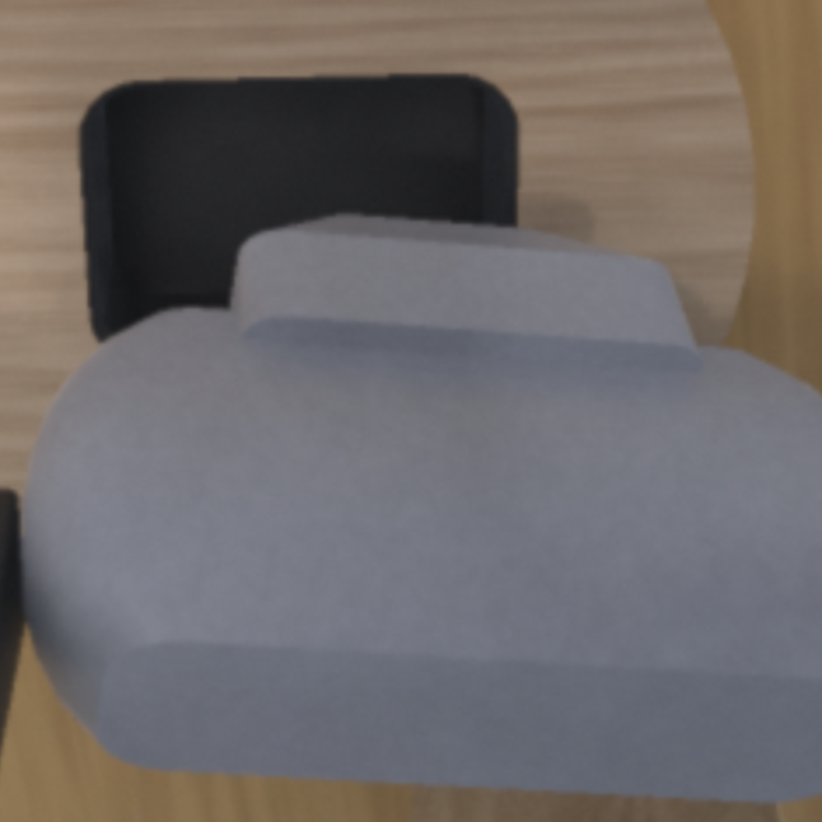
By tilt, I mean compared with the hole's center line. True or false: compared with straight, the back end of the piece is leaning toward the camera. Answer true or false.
false
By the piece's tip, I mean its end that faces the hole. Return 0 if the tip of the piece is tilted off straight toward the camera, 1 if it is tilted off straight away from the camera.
0
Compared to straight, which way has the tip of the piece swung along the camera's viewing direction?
Toward the camera
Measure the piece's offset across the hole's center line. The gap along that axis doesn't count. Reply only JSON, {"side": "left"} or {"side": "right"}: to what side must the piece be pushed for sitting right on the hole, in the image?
{"side": "left"}
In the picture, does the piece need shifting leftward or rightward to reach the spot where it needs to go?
It needs shifting leftward.
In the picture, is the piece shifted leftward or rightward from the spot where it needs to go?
It's shifted rightward.
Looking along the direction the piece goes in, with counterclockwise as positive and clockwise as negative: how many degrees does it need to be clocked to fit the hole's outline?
8°
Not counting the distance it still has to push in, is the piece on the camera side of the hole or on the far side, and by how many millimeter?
On the far side, 2 mm.
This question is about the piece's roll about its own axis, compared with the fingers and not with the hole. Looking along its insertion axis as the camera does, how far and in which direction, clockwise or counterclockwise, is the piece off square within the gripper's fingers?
It's 6° clockwise off square in the fingers.
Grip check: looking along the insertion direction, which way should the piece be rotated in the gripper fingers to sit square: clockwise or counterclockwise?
Counterclockwise
